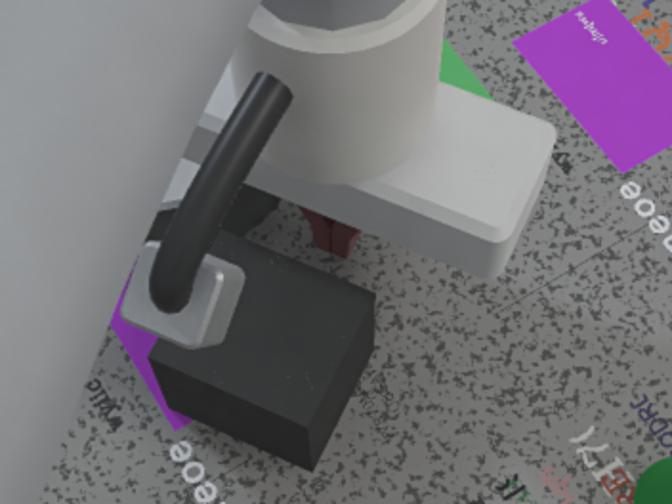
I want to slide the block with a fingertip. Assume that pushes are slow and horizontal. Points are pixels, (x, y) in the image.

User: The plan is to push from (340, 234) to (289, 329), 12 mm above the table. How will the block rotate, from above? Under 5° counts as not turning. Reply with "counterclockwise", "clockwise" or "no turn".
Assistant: no turn

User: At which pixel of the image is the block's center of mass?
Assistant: (267, 353)

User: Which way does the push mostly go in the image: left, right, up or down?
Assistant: down
